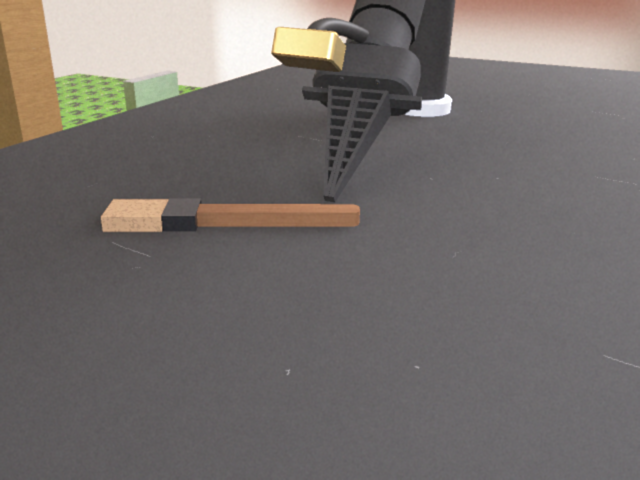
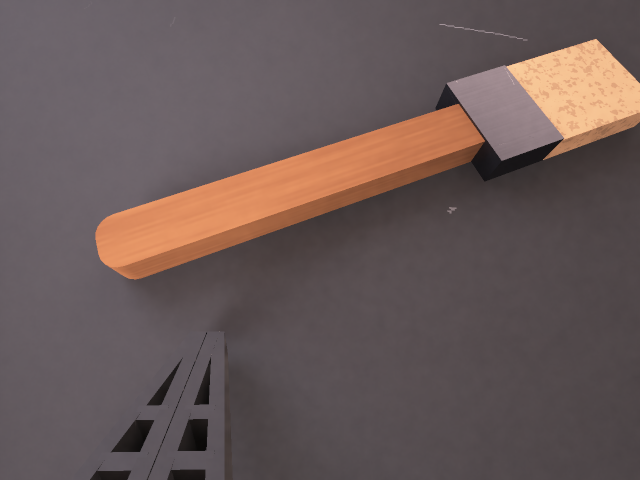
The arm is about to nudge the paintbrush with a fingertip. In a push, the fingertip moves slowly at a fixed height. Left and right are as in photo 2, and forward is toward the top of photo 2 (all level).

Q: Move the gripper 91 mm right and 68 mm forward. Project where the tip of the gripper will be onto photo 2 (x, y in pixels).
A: (484, 151)

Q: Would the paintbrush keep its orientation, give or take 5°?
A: Yes.

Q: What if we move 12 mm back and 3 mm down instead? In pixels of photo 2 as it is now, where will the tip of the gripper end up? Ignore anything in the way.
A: (206, 389)

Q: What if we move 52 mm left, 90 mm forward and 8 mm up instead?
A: (86, 78)
